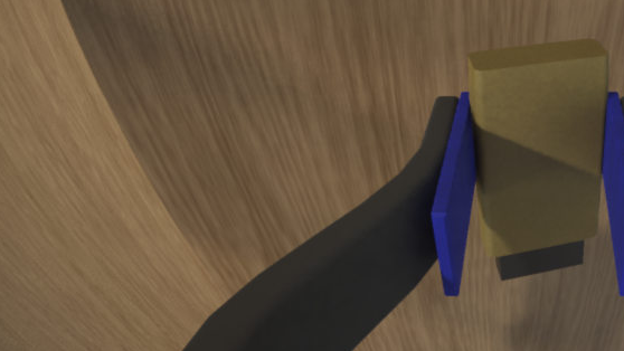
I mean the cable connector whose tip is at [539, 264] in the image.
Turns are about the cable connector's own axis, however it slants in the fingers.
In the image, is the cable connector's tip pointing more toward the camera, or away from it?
away
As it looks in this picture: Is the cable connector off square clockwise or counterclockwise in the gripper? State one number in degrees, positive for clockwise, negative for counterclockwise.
-16
